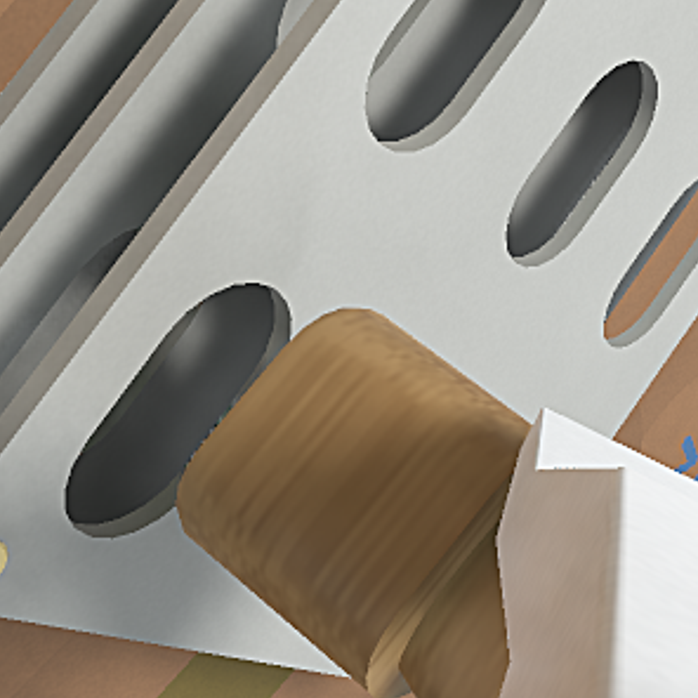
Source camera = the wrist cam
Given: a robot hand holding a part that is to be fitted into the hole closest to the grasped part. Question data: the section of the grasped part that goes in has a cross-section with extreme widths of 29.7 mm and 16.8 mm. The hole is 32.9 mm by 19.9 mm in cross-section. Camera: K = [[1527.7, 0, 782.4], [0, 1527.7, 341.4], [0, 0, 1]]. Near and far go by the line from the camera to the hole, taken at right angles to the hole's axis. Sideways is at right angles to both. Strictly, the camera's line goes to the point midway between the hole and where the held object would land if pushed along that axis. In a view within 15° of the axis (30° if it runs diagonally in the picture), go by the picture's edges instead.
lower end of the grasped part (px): [282, 419]
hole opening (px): [183, 411]
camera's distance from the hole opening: 17.9 cm
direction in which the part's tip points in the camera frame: [-0.78, -0.52, 0.35]
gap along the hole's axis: 13.6 mm
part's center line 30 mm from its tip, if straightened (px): [493, 577]
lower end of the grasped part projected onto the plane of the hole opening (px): [194, 354]
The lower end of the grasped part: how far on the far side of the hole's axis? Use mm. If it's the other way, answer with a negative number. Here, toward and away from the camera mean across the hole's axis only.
-5.1
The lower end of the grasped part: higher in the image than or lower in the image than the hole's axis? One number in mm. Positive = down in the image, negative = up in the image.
-5.5
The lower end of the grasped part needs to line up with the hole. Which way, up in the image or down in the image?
down
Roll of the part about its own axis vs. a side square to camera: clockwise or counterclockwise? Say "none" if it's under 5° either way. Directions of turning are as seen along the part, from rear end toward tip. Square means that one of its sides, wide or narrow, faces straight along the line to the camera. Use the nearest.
none
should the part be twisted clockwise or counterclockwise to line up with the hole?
counterclockwise
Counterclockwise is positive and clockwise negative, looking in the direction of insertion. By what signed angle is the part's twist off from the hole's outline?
-5°
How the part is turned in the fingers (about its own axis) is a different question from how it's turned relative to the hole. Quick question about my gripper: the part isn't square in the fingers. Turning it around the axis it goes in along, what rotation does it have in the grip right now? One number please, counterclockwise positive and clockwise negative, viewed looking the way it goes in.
-21°
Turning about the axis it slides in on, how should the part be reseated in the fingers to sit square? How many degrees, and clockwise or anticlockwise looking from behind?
21 degrees anticlockwise
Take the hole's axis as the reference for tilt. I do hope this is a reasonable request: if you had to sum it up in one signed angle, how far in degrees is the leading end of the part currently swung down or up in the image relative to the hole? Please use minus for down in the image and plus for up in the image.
+2°
